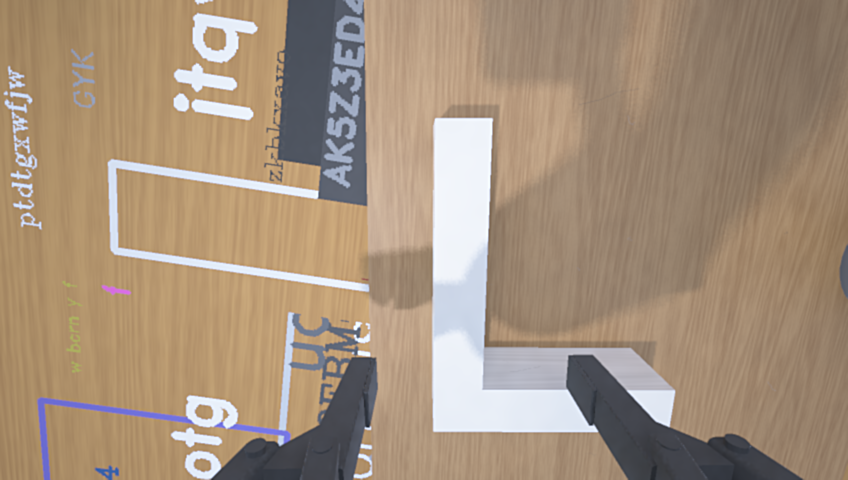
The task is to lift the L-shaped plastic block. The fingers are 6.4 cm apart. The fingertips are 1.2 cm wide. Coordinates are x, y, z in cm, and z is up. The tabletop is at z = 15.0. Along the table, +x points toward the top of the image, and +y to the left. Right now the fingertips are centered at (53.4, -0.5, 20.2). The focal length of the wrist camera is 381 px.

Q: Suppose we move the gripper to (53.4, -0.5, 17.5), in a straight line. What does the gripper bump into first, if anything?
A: Nothing

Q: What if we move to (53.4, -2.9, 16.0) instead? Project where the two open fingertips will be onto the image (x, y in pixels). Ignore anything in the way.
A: (442, 320) and (586, 318)

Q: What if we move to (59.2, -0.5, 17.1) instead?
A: (383, 191) and (549, 189)
